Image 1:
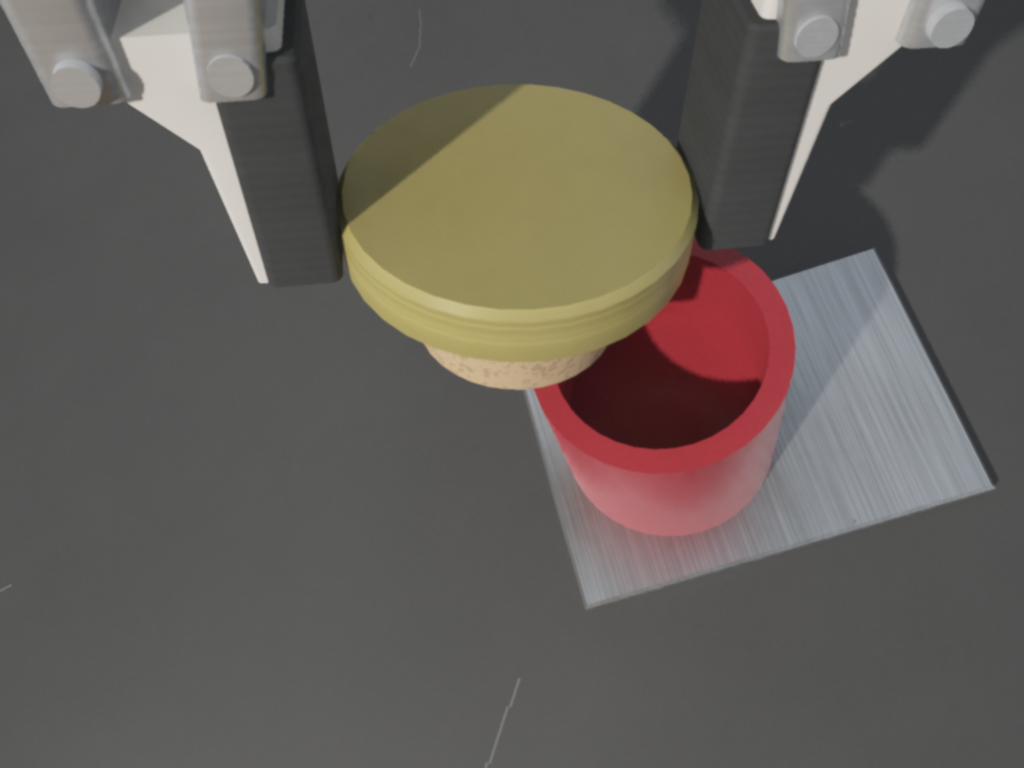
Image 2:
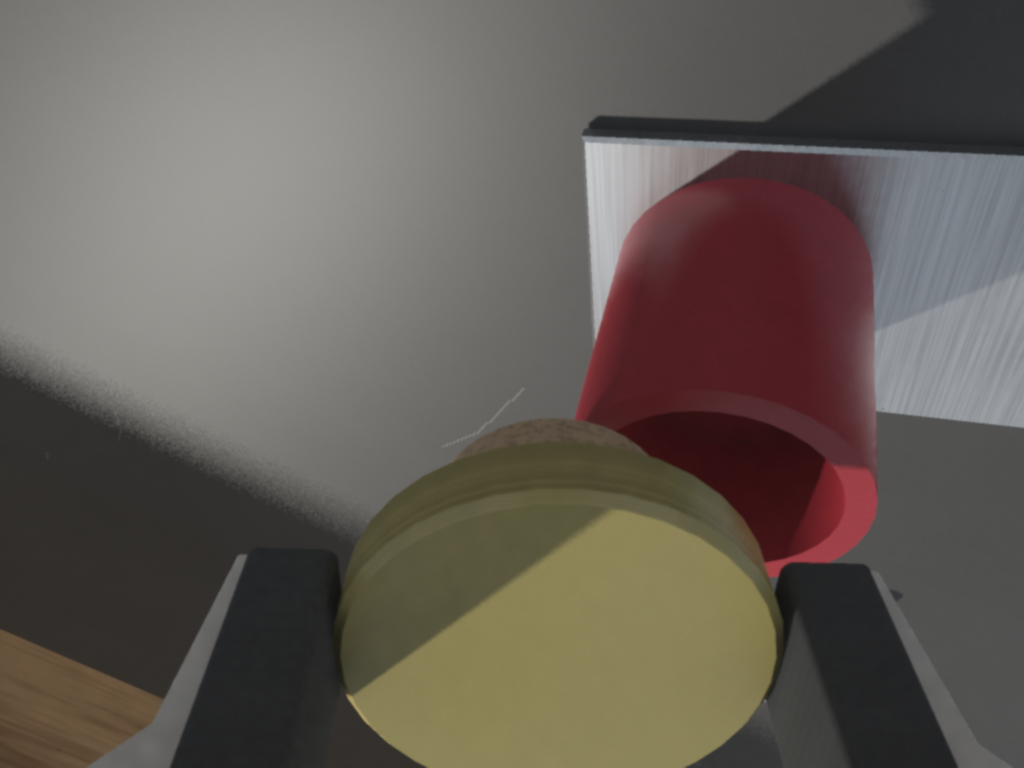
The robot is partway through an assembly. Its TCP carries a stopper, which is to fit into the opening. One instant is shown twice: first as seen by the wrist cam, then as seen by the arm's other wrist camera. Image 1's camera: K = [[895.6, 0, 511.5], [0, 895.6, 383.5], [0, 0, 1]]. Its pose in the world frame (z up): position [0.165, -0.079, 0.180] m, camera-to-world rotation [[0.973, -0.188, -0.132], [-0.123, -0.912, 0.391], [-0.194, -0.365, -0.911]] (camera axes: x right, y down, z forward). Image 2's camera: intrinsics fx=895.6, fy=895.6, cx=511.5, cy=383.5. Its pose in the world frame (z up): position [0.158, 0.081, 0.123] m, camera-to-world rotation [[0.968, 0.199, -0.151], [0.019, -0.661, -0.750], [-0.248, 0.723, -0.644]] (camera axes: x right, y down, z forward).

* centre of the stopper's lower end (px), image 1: (515, 311)
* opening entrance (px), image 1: (657, 346)
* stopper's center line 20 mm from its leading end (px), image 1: (516, 209)
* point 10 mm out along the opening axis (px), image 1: (654, 319)
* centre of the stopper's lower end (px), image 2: (551, 514)
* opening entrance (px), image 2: (712, 494)
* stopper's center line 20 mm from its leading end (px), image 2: (555, 636)
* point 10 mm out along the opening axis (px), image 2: (704, 556)
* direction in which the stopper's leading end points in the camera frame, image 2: [0.01, -0.55, 0.84]
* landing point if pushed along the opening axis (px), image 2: (570, 442)
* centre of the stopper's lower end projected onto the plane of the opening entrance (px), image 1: (529, 343)

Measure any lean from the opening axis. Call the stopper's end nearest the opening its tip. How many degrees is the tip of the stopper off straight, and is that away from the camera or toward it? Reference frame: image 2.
16°, away from the camera

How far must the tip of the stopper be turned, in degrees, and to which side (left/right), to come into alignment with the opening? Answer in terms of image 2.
13 degrees, right

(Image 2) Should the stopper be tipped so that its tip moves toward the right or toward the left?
Its tip should move toward the right.

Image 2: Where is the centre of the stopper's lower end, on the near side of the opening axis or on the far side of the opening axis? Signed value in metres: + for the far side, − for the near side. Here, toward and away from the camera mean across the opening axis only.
-0.0050

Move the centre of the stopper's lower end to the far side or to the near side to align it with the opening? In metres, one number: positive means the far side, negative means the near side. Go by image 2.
0.0050

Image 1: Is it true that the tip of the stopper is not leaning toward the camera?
No

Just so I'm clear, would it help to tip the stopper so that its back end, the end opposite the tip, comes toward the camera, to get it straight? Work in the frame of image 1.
Yes

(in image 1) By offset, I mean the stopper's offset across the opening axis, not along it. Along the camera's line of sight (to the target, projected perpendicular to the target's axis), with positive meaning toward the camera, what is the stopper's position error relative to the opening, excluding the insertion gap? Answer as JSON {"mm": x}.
{"mm": -6.5}

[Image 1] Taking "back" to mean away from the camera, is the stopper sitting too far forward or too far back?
too far back
